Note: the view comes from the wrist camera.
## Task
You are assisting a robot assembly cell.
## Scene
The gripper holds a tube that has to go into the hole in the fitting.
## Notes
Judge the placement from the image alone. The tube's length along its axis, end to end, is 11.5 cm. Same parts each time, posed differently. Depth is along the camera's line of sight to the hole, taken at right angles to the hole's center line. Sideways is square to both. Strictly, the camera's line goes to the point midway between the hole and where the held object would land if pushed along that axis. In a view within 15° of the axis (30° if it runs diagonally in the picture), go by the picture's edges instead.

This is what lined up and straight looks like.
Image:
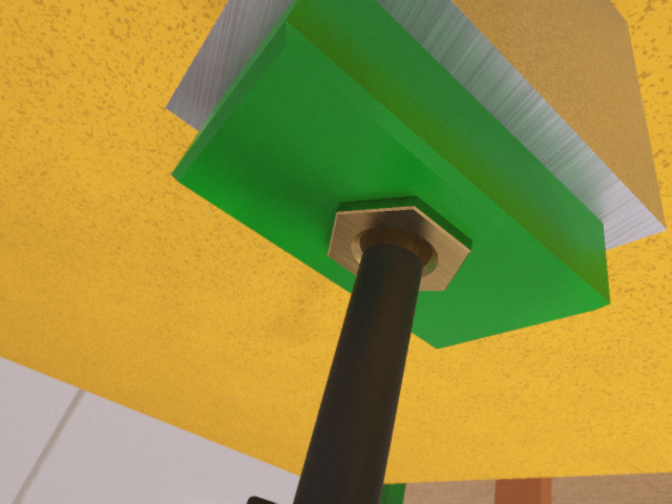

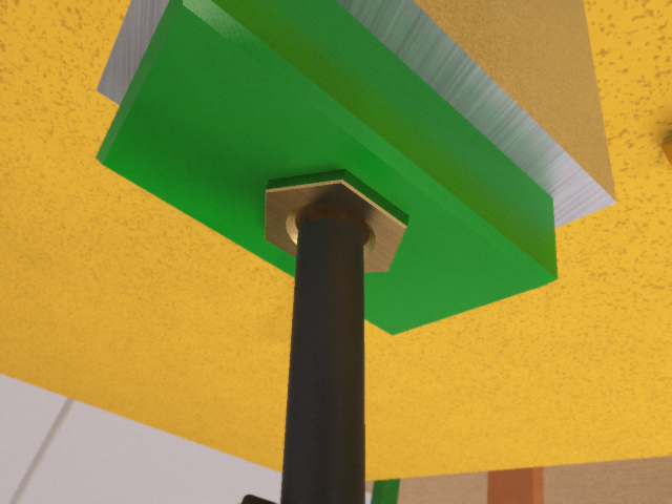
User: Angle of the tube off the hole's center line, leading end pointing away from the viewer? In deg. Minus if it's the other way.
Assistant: -7
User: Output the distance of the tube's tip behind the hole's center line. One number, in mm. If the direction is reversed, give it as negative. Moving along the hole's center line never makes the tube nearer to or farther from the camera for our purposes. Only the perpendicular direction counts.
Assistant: -2.3
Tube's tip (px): (330, 235)
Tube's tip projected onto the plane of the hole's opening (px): (332, 228)

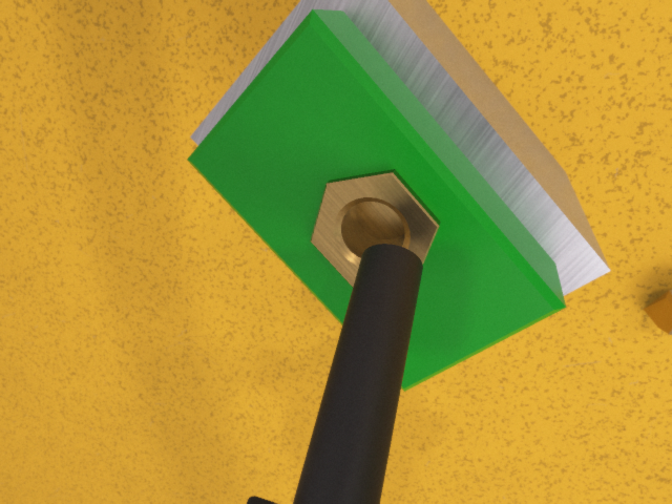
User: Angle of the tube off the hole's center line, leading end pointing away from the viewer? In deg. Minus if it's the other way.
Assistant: -25
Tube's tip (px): (391, 263)
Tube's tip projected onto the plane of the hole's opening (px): (402, 239)
